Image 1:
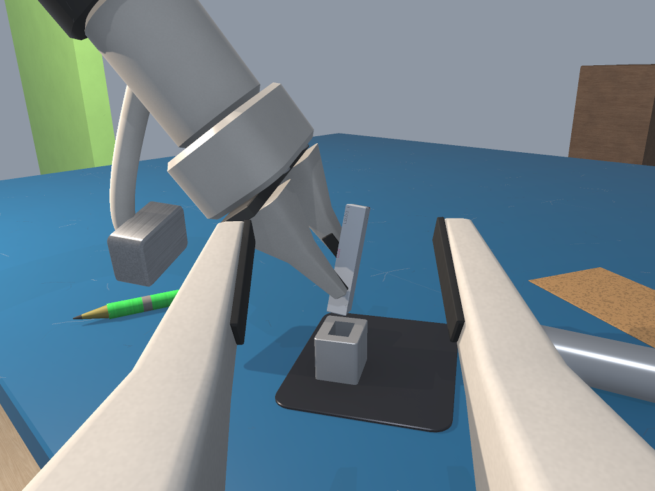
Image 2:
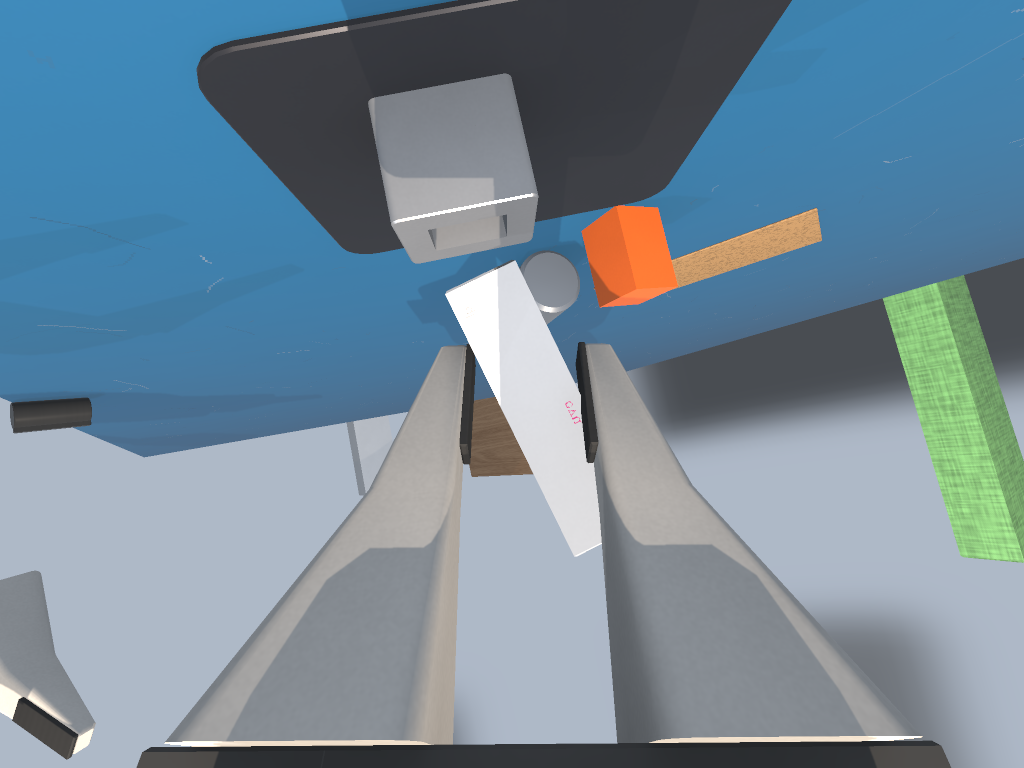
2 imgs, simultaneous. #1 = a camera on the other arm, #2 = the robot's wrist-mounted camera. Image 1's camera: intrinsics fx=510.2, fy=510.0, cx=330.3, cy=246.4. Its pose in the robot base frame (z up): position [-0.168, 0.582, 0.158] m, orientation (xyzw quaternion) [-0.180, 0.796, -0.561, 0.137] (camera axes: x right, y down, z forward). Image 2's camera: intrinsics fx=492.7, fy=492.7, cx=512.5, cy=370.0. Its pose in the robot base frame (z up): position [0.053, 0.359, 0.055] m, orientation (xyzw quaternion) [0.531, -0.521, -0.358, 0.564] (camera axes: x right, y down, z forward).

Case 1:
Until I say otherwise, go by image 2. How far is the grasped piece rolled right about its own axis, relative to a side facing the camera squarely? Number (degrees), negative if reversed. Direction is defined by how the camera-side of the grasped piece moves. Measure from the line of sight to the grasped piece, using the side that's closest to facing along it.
+3.1
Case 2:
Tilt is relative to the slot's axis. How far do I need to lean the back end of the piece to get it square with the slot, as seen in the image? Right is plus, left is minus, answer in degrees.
-14.3°
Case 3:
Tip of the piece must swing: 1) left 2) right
2
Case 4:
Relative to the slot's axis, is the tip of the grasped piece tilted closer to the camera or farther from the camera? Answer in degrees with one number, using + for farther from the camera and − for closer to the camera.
-7.9
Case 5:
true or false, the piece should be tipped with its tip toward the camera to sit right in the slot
false
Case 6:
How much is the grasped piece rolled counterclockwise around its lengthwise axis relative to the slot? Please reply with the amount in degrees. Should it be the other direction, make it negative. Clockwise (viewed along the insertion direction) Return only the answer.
+0.7
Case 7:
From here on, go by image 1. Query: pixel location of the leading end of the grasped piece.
(339, 311)
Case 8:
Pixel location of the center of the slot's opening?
(341, 328)
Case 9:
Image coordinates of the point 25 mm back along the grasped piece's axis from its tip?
(346, 269)
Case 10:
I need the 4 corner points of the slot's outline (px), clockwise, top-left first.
(335, 320), (355, 323), (348, 337), (327, 334)
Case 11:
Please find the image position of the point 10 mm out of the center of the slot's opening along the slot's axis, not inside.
(341, 313)
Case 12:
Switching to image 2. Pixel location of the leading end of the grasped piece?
(479, 279)
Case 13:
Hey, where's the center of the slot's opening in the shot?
(469, 233)
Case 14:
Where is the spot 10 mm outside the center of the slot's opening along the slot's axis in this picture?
(478, 275)
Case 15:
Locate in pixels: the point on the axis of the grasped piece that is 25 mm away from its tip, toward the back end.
(529, 381)
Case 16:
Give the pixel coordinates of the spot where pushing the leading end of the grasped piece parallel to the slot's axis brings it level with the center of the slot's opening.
(469, 230)
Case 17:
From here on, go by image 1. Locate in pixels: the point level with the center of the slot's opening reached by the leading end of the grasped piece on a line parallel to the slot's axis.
(339, 328)
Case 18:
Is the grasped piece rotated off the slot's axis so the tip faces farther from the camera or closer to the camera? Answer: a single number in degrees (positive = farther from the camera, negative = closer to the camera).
-12.2
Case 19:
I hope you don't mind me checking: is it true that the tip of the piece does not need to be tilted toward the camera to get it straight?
Yes
